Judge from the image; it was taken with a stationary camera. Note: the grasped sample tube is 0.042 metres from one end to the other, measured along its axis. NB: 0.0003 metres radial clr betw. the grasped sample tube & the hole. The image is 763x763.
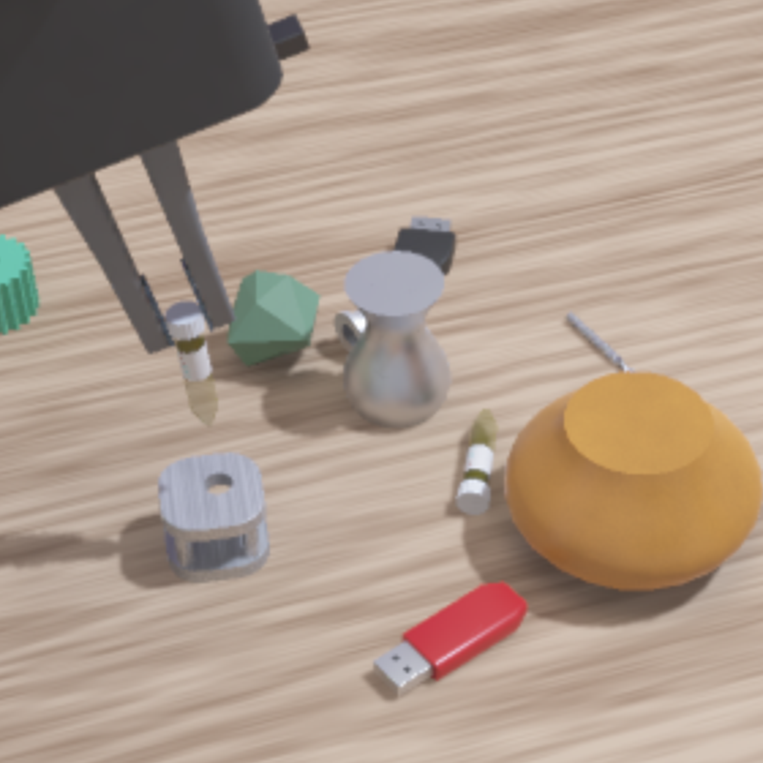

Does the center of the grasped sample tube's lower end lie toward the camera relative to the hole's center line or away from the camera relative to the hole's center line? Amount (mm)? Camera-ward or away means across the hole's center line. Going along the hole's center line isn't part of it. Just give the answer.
away, 0.3 mm
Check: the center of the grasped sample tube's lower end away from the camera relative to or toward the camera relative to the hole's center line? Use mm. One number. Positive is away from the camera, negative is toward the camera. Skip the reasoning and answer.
0.3
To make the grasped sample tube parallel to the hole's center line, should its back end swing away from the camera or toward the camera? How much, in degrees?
toward, 2°
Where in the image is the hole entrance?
(218, 483)
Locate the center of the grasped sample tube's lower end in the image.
(208, 424)
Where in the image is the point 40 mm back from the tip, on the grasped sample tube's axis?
(184, 317)
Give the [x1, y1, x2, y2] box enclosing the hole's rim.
[203, 472, 233, 494]
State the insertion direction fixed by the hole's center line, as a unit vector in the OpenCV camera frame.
[0.02, 0.69, 0.72]
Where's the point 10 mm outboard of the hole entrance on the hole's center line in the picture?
(215, 459)
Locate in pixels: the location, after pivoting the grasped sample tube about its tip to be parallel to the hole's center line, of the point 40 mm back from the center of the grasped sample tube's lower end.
(195, 318)
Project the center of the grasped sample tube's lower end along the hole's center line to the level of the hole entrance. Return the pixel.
(216, 483)
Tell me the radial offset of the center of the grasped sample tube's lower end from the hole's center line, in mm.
0.7 mm
